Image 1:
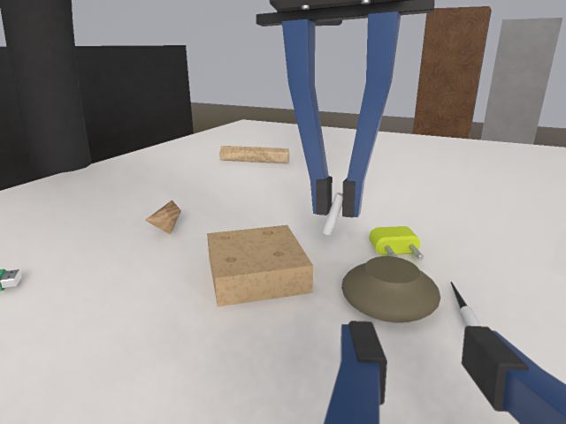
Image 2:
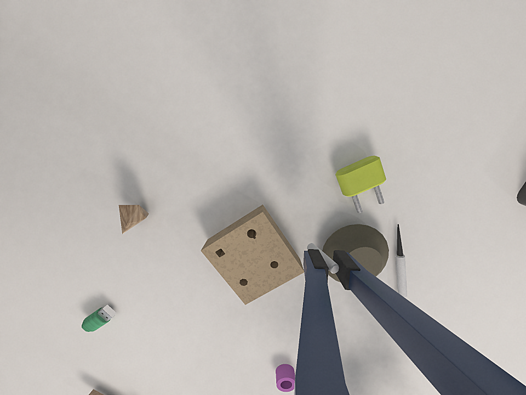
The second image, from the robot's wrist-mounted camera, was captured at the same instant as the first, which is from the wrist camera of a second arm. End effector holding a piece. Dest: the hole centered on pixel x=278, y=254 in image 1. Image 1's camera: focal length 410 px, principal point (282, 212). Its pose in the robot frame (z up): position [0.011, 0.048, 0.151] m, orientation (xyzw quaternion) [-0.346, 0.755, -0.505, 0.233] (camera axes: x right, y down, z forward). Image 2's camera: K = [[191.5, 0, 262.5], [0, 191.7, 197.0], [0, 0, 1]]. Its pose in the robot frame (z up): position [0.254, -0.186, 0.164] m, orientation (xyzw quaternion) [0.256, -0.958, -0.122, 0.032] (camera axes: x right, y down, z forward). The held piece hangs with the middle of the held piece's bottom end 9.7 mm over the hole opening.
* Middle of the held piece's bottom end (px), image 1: (326, 233)
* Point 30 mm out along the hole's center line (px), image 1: (278, 212)
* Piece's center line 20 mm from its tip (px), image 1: (335, 208)
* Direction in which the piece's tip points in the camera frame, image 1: [-0.27, 0.86, 0.44]
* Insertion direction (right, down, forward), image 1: [0.00, 0.92, 0.38]
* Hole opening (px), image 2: (274, 264)
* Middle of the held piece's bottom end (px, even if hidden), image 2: (310, 246)
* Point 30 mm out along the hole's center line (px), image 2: (276, 290)
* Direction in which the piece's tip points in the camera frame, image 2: [-0.28, -0.23, 0.93]
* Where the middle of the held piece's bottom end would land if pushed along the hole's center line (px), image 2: (307, 240)
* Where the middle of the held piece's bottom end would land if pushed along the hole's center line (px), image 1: (325, 245)
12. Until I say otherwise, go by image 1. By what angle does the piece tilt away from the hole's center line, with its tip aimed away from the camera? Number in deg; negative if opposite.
+4
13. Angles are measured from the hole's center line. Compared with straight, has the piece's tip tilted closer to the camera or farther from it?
Farther from the camera.
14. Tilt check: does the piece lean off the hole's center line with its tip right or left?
Left
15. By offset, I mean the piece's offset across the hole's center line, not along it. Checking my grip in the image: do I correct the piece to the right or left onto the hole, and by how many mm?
Left, 32 mm
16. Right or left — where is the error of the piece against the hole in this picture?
Right
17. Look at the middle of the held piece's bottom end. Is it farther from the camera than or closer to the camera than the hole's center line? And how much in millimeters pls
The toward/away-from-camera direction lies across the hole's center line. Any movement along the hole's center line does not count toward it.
14 mm farther
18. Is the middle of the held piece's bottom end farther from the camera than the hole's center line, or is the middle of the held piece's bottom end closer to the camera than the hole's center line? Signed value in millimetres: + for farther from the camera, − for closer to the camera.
+14
